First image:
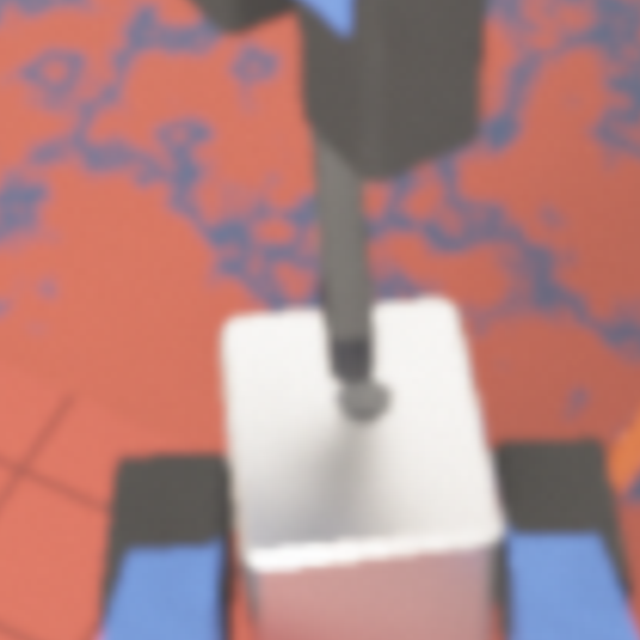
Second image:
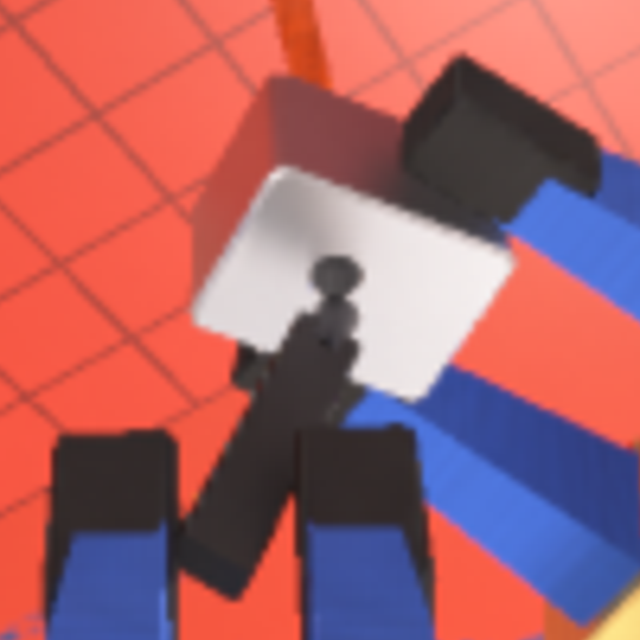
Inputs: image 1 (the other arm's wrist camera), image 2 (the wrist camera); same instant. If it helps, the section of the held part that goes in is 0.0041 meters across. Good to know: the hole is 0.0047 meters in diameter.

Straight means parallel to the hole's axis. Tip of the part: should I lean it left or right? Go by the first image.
Left.
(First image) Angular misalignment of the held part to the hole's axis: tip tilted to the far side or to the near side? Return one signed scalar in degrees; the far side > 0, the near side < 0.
-19
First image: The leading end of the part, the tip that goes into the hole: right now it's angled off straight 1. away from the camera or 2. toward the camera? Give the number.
2
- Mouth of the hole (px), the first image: [365, 398]
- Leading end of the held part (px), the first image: [352, 371]
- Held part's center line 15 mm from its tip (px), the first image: [338, 191]
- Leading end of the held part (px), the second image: [338, 313]
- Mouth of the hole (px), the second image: [336, 277]
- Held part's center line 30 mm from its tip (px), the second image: [236, 512]
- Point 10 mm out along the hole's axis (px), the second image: [342, 349]
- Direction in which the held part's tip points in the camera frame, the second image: [0.29, -0.47, 0.83]
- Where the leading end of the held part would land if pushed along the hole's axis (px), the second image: [335, 286]
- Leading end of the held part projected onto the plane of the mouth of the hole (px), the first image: [353, 404]
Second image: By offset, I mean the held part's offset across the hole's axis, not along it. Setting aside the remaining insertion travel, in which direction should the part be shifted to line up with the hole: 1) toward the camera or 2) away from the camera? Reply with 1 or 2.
1
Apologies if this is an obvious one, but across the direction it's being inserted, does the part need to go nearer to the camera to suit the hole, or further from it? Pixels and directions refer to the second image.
nearer
